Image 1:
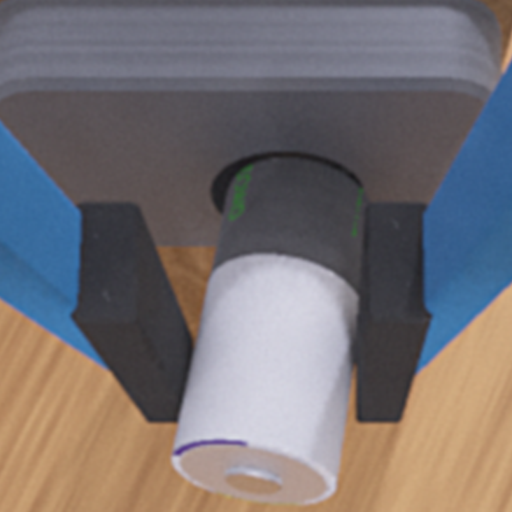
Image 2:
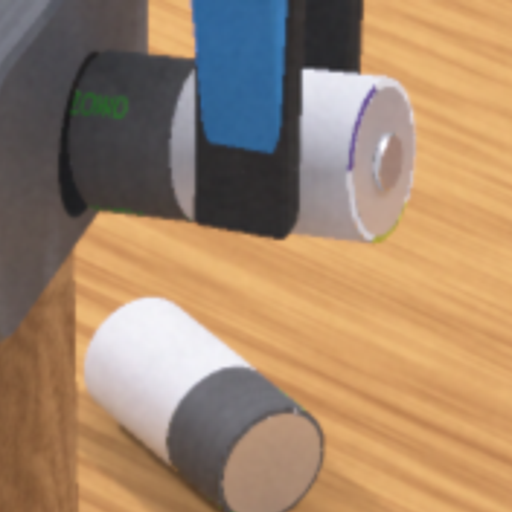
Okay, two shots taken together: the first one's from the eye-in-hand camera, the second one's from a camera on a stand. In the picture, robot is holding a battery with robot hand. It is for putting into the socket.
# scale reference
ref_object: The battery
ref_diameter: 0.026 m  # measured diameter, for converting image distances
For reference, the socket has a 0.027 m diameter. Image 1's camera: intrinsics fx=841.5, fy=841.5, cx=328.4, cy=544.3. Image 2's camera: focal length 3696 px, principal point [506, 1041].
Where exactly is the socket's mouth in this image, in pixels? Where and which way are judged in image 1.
[288, 198]
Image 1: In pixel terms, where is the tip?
[301, 211]
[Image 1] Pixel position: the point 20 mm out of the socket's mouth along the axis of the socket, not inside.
[287, 306]
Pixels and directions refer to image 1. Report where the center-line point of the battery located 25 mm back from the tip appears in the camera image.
[278, 337]
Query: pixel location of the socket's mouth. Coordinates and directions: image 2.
[85, 135]
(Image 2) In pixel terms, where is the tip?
[105, 131]
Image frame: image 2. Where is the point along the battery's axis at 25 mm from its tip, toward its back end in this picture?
[242, 146]
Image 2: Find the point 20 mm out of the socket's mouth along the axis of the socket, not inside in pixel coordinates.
[203, 156]
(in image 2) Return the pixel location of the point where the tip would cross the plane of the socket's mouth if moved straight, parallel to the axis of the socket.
[90, 128]
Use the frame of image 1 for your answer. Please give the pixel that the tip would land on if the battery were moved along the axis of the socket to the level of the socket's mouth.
[301, 197]
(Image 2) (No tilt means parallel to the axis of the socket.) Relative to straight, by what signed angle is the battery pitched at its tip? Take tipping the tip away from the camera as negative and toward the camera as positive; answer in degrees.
-11°
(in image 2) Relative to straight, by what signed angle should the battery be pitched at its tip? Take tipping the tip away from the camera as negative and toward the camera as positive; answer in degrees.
+11°
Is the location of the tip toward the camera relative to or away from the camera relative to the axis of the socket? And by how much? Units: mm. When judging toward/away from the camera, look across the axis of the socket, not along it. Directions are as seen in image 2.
Away, 2 mm
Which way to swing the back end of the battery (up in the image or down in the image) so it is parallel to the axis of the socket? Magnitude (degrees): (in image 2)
Down, 3 degrees
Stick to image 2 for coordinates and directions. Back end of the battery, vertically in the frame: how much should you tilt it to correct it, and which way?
3°, down
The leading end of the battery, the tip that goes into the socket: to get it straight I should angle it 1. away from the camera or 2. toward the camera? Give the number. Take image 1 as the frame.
2
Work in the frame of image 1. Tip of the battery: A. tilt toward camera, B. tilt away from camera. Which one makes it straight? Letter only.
A
